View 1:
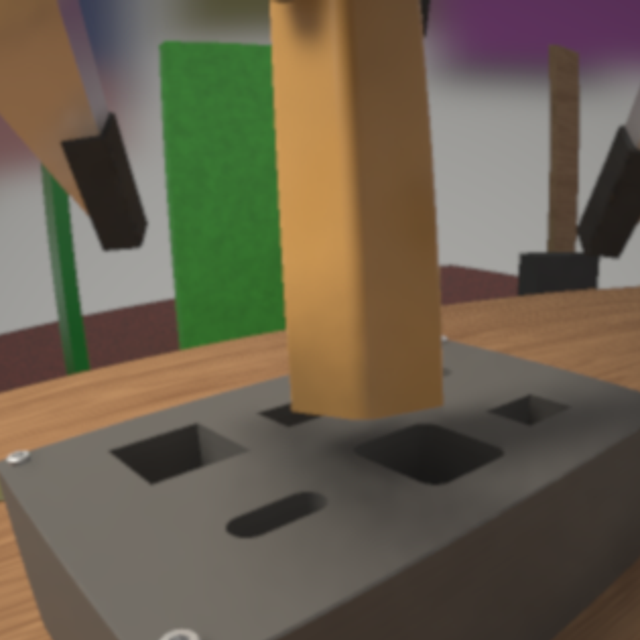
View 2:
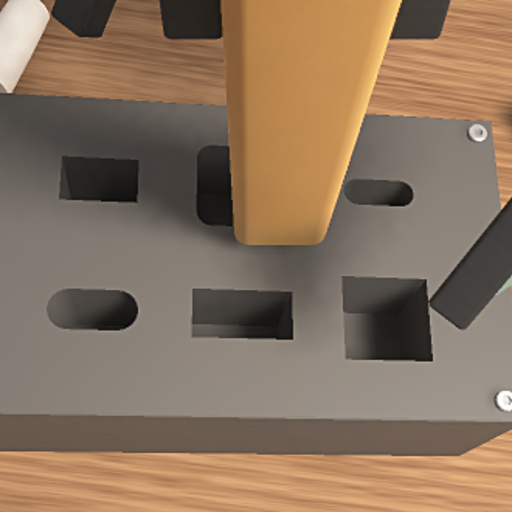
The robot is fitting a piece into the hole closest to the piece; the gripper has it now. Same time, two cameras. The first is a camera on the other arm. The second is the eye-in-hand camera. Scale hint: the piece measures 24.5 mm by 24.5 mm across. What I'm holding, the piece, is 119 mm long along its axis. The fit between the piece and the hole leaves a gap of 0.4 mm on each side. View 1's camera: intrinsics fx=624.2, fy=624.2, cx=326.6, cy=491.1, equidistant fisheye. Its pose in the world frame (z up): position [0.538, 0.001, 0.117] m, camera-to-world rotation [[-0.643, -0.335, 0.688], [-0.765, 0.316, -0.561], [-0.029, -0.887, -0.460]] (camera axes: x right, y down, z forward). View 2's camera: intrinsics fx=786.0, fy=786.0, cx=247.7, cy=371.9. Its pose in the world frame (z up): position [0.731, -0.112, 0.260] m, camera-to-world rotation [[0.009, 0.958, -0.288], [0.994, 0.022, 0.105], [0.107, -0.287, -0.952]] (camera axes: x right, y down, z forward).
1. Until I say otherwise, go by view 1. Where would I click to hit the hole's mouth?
(429, 450)
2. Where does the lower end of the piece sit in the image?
(367, 406)
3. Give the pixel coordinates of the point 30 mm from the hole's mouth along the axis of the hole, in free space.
(433, 310)
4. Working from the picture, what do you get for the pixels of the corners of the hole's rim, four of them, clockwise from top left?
(345, 449), (424, 420), (512, 452), (435, 489)
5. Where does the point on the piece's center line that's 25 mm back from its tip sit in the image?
(361, 285)
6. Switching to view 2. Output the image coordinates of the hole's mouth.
(241, 186)
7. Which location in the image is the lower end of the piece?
(279, 200)
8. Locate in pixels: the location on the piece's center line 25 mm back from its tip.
(284, 164)
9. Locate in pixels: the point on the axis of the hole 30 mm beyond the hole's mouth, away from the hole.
(253, 123)
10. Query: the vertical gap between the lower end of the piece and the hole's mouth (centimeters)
0.97 cm
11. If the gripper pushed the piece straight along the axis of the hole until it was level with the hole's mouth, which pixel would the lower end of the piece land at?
(274, 217)
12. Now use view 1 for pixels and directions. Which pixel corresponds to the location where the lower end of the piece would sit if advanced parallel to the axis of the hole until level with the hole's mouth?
(367, 449)
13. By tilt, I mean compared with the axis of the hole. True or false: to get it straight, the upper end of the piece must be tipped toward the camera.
True
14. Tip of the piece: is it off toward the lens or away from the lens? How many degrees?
Toward the lens, 11°
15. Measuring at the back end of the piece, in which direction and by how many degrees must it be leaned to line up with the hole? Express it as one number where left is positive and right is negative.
-3°
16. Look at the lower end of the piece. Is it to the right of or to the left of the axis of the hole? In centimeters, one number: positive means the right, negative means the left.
-1.32
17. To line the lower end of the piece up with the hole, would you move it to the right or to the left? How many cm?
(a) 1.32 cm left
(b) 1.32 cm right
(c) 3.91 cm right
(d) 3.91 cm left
b
